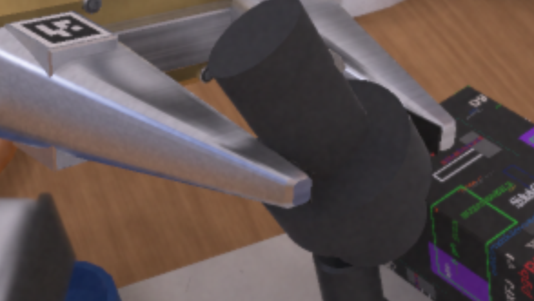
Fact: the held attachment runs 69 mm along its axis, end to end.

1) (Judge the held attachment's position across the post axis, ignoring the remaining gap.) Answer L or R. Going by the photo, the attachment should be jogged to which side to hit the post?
L

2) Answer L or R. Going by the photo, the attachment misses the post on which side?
R

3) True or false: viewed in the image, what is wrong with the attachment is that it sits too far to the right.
True

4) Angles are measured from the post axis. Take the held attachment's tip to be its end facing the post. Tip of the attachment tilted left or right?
Right

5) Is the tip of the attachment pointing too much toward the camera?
No

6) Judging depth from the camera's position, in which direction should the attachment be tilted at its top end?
Away from the camera's position

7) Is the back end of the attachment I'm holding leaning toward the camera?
Yes.

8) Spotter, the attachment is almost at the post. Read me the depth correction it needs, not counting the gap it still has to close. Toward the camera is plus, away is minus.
+2.9 mm
